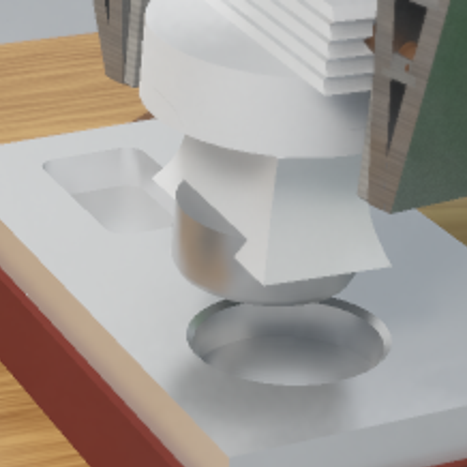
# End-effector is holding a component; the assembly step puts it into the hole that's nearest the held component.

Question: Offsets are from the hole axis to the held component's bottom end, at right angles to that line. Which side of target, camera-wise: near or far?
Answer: Far.
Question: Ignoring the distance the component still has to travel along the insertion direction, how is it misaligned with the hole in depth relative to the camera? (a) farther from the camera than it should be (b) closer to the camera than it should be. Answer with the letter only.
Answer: a
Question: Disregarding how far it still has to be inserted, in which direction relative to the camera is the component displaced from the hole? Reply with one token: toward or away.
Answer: away
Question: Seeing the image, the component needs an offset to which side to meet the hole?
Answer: The right
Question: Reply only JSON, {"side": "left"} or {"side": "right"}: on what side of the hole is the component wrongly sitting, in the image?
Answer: {"side": "left"}
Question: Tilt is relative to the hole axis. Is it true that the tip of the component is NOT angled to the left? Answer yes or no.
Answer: no
